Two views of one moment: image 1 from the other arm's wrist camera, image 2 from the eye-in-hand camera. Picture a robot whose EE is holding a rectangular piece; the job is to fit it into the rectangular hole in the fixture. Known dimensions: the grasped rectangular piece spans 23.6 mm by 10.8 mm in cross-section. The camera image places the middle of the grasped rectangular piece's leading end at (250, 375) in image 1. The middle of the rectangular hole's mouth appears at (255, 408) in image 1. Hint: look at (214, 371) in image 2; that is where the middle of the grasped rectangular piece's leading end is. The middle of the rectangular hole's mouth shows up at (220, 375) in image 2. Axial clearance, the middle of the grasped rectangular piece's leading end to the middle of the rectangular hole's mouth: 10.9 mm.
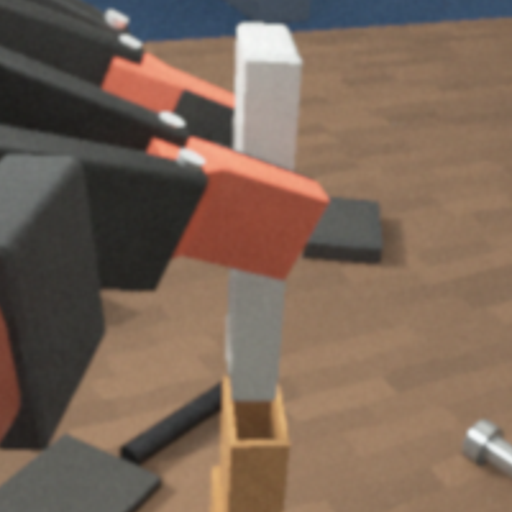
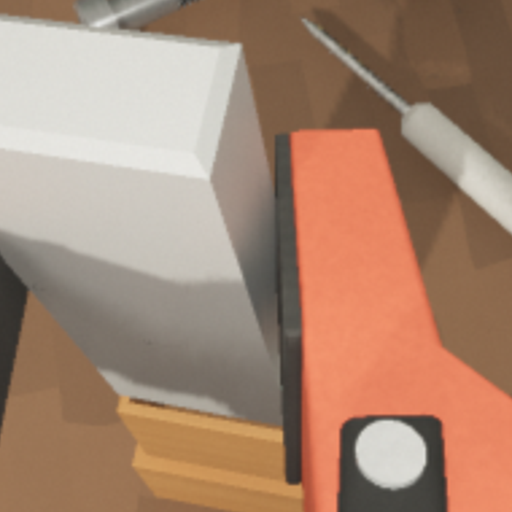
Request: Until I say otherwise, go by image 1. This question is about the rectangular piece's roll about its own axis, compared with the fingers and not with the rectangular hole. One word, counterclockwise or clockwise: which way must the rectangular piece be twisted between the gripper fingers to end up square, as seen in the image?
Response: counterclockwise

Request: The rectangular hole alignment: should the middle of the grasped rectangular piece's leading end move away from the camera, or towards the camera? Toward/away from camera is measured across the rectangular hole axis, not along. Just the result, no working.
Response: Away

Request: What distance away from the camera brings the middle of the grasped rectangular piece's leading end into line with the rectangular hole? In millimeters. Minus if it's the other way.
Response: 0.7

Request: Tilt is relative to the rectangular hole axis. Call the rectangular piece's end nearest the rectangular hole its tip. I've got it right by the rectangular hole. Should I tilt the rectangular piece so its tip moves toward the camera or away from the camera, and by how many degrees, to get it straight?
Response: Tip away from the camera, 3°

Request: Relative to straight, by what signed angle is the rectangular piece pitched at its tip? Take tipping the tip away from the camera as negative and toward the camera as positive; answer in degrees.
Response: +3°

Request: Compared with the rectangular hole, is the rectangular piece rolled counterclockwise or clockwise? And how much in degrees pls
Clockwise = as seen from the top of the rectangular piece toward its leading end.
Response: 1° clockwise

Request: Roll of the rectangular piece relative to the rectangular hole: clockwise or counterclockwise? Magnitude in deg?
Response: 1° clockwise

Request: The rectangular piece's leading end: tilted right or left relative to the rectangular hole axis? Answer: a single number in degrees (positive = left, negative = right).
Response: 0

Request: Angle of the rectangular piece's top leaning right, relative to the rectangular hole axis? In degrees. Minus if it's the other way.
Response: 0
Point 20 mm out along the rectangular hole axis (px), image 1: (260, 344)
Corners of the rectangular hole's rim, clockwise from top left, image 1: (229, 380), (273, 379), (283, 439), (236, 441)
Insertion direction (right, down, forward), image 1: [-0.11, 0.81, 0.58]
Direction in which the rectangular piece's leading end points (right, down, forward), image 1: [-0.10, 0.84, 0.53]
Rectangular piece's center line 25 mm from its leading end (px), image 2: (186, 315)
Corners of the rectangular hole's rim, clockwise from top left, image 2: (147, 321), (310, 349), (298, 433), (128, 402)
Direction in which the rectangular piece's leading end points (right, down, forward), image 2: [0.11, 0.56, 0.82]
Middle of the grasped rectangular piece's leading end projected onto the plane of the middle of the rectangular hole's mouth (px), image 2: (220, 390)
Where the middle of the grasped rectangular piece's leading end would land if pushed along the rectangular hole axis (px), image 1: (248, 410)
